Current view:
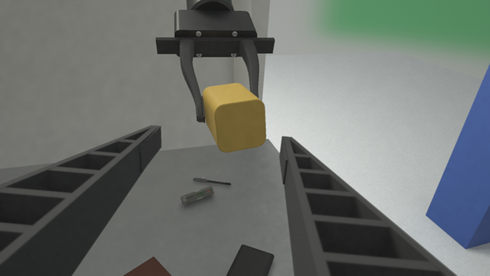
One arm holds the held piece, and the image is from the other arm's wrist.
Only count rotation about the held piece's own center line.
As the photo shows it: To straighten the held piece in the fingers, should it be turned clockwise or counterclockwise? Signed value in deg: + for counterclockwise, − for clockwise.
-5.1

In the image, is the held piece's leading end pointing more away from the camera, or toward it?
toward
